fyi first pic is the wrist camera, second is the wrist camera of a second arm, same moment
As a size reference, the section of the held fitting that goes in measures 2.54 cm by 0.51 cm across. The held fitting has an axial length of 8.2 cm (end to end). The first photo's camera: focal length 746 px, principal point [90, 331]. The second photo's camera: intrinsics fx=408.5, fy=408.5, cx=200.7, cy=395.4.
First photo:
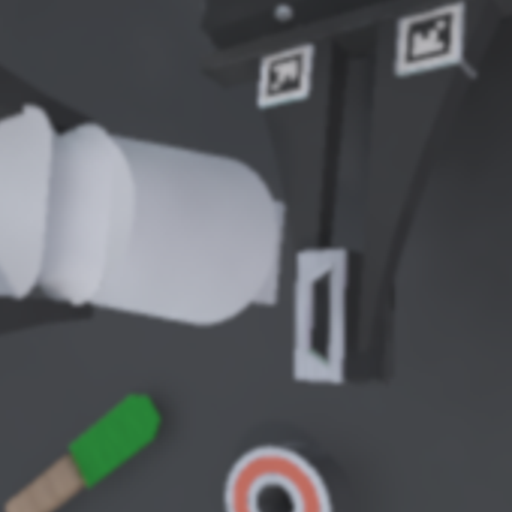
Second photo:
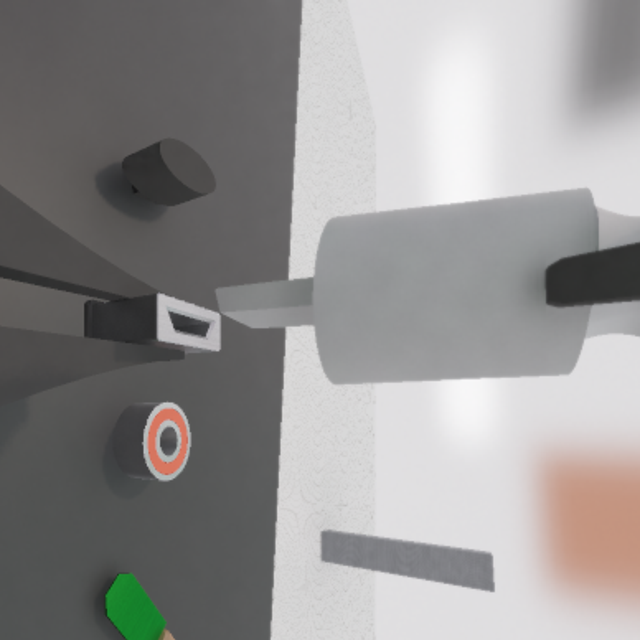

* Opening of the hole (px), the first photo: [318, 315]
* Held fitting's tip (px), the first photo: [271, 254]
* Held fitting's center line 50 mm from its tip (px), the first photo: [137, 227]
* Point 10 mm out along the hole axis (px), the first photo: [300, 313]
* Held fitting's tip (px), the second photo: [237, 311]
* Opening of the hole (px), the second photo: [193, 325]
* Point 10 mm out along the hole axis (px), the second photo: [219, 322]
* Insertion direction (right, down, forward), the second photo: [-0.84, 0.00, 0.54]
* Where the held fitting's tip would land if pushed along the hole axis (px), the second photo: [166, 320]
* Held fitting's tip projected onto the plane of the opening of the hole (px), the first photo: [316, 262]
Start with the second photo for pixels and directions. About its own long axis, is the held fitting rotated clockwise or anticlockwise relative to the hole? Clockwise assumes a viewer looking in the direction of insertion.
Clockwise
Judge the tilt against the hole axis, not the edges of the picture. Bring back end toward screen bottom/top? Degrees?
Toward screen top, 2°
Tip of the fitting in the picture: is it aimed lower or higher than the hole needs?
higher
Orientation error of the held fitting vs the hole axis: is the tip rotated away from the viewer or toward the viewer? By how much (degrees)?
Away, 1 deg
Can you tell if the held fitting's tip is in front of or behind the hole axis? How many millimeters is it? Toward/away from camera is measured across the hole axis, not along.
In front, 14 mm
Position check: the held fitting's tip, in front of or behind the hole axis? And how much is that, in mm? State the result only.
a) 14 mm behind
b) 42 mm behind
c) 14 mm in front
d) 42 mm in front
c
